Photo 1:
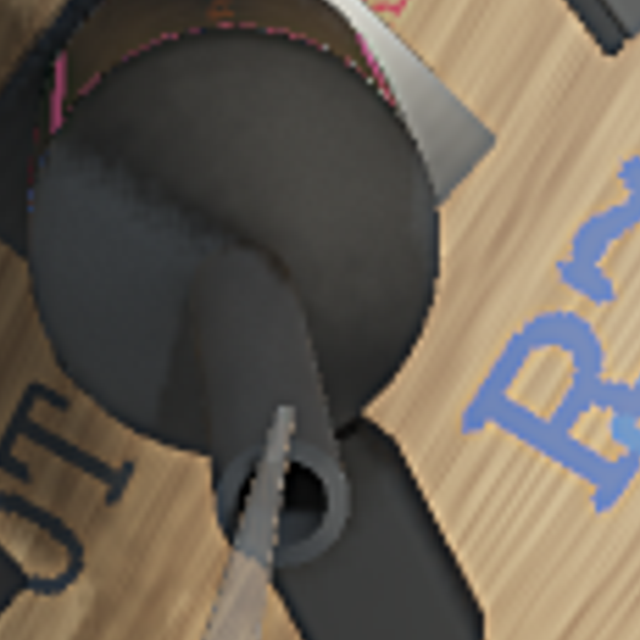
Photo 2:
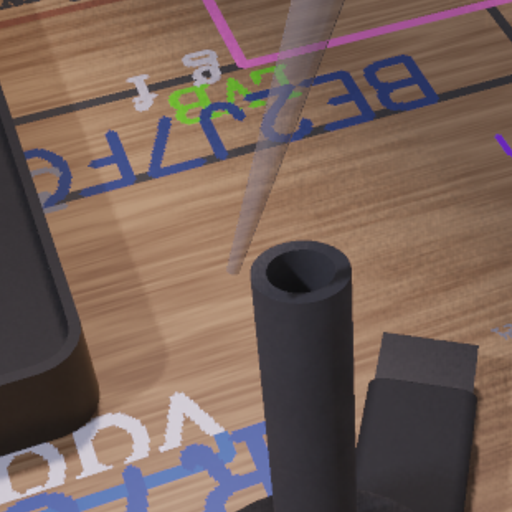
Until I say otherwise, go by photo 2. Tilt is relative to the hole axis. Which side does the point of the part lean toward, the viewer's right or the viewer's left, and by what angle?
The viewer's left, 20°

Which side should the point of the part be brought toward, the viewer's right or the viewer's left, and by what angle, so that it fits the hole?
The viewer's right, 20°

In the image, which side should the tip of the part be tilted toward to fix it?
Right

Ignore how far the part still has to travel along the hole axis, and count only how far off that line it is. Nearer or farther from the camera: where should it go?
farther

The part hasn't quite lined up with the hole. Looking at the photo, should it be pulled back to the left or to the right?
It should be pulled back to the right.

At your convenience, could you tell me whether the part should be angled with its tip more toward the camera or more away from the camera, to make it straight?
Away

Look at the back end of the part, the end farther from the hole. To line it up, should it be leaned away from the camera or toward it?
Toward it

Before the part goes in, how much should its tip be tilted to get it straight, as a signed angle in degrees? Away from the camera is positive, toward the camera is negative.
+2°
